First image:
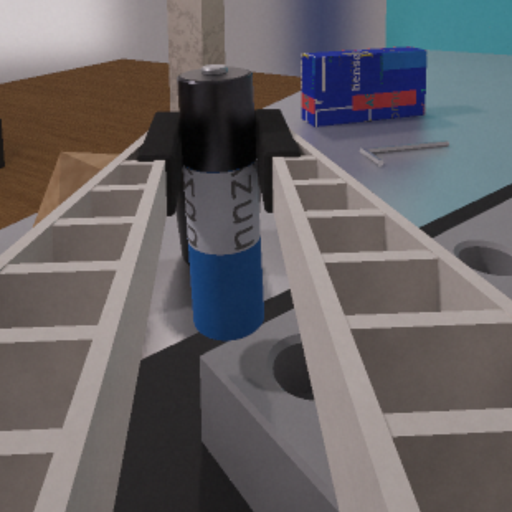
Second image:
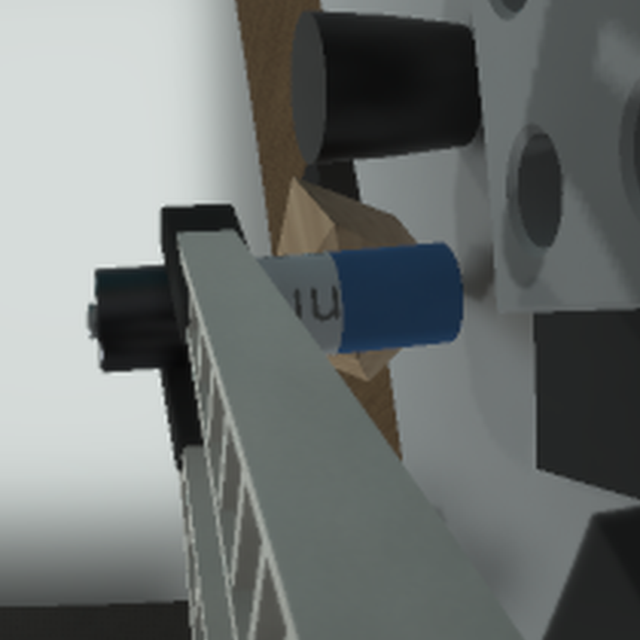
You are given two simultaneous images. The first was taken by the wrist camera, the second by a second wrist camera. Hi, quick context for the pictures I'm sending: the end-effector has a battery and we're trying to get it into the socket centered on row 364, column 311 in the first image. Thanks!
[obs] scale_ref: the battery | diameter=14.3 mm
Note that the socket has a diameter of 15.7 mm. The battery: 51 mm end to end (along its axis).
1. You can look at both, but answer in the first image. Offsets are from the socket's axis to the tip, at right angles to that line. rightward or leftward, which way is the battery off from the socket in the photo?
leftward
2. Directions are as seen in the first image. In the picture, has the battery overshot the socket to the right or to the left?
It has overshot to the left.
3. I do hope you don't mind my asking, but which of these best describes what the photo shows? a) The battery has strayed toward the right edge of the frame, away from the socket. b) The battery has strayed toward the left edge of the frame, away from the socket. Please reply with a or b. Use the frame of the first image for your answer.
b
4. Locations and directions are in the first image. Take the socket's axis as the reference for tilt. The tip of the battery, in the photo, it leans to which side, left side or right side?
right
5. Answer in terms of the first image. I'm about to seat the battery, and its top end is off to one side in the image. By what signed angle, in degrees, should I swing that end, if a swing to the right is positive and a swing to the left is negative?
2°
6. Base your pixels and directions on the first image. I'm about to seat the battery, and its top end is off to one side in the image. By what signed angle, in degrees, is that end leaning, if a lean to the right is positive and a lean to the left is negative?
-2°
